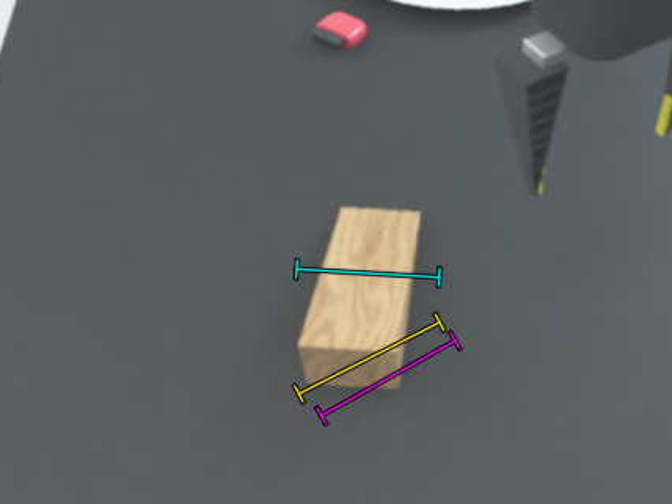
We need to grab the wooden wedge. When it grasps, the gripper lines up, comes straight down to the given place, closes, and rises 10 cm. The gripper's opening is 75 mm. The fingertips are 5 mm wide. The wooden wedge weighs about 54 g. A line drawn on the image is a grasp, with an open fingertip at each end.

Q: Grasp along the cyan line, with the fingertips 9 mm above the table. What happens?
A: It's held firmly, and lifts cleanly.
